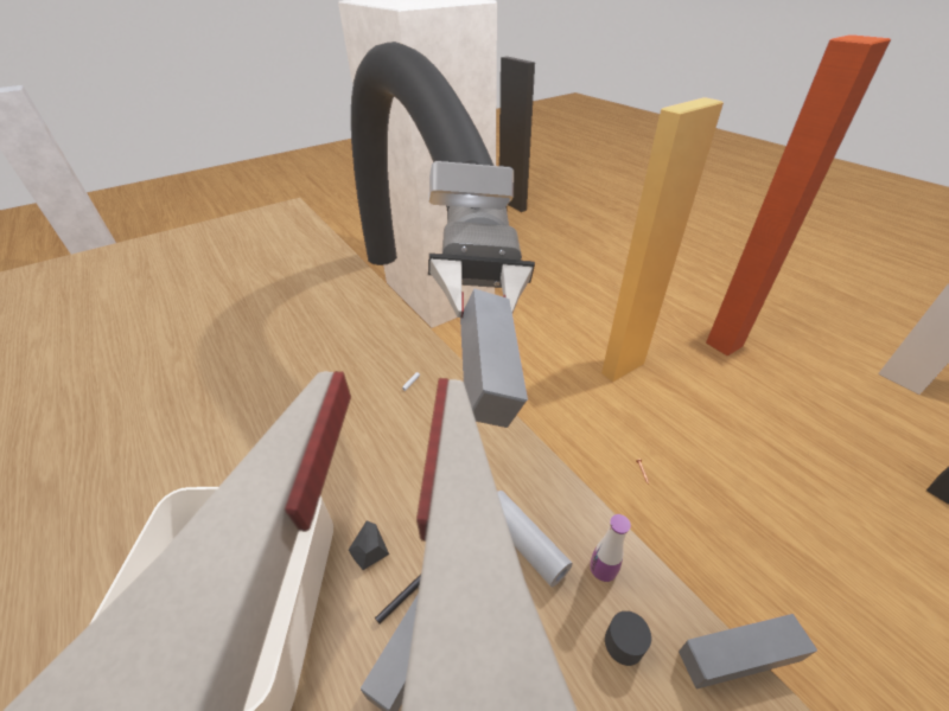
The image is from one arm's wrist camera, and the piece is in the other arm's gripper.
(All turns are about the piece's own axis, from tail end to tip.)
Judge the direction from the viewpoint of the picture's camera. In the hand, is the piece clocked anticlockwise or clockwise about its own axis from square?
Clockwise
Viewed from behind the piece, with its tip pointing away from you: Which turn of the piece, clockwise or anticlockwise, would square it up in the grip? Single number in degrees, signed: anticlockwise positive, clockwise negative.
-15
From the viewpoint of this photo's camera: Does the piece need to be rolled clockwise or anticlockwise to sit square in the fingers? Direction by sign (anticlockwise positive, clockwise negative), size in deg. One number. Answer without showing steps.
15
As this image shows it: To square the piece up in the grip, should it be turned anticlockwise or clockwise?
Anticlockwise
